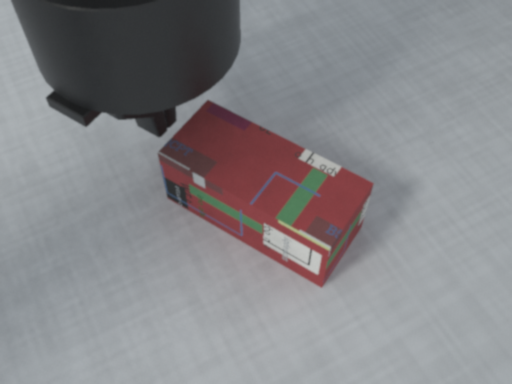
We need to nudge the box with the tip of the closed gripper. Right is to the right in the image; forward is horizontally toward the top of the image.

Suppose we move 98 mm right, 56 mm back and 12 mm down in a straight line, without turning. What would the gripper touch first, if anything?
The box
